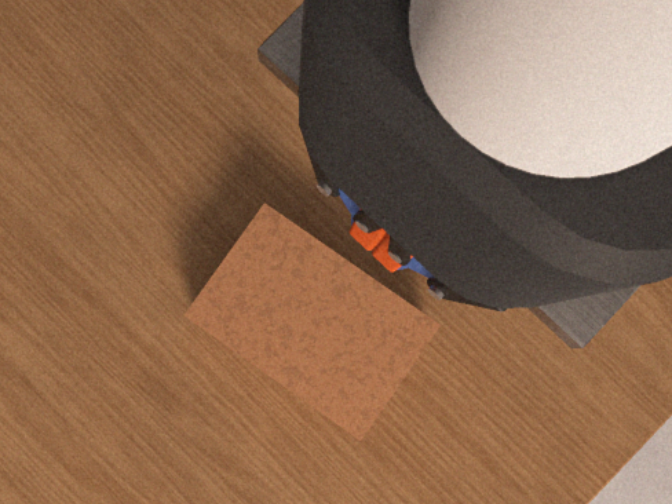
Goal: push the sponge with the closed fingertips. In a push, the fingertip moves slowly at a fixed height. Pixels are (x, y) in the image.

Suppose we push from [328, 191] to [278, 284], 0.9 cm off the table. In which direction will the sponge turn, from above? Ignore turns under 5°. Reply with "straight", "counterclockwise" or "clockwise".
counterclockwise
